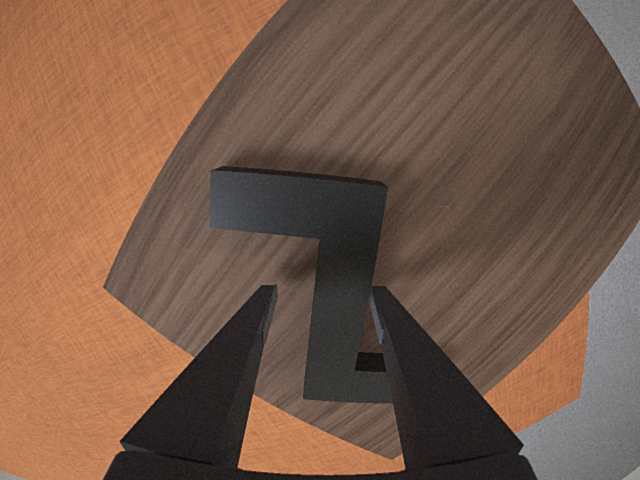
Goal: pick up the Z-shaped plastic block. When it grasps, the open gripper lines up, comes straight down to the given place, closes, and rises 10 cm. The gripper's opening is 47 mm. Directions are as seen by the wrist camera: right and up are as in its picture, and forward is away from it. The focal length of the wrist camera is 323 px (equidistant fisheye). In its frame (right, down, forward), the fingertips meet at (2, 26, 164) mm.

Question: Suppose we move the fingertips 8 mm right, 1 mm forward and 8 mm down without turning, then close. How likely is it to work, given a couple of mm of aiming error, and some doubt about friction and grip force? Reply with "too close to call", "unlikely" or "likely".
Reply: likely
